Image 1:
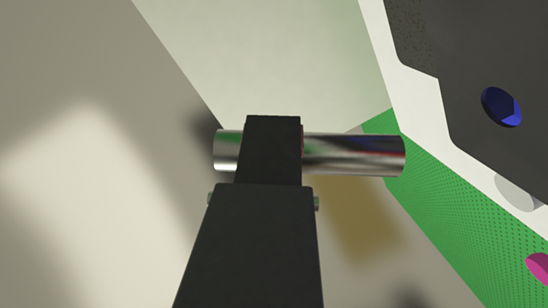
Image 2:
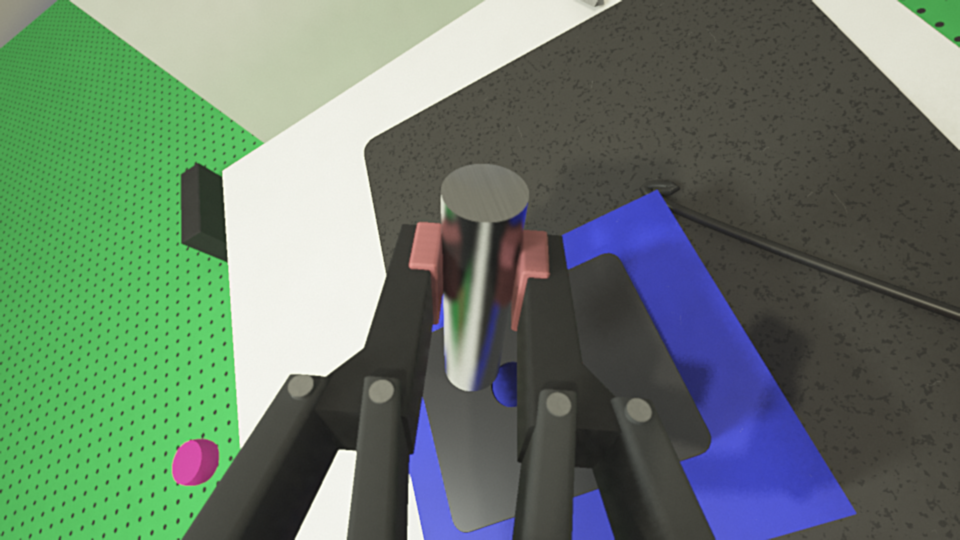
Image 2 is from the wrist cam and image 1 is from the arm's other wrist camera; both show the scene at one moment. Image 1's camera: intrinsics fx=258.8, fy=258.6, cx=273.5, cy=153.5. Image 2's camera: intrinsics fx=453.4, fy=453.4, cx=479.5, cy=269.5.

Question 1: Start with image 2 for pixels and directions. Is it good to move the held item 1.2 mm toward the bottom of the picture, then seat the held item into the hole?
No. Swing the held item's tail end 26 degrees toward the bottom of the picture and 17 degrees further from the camera, pivoting on its tip. Then make that move, and guide it straight in.
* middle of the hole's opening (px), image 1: (499, 107)
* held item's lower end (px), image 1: (395, 156)
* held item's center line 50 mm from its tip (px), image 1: (289, 152)
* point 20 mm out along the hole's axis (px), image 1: (455, 129)
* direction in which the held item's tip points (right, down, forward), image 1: [1.00, 0.03, -0.05]
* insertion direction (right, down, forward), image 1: [0.87, -0.47, -0.15]
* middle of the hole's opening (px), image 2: (511, 384)
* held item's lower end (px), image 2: (472, 365)
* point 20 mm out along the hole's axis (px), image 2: (496, 378)
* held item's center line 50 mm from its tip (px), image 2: (478, 283)
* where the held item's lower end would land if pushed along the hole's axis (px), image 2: (513, 381)
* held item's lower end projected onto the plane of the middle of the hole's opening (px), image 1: (498, 105)
